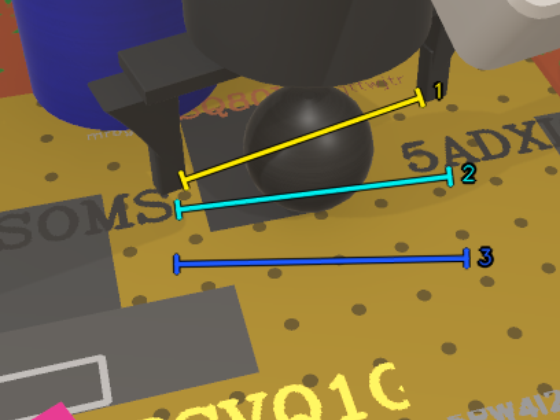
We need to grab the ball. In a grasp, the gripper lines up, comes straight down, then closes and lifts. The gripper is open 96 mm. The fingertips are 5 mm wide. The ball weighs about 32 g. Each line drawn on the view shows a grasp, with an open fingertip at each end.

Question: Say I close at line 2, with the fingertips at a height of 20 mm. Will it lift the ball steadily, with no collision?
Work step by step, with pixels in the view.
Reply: Open fingertips: (178, 209) and (449, 176)
Way in: clear.
The fingers overlap it by 18 mm from their tips.
They meet a corner or a slope.
That's too steep for friction to hold.
Answer: No.
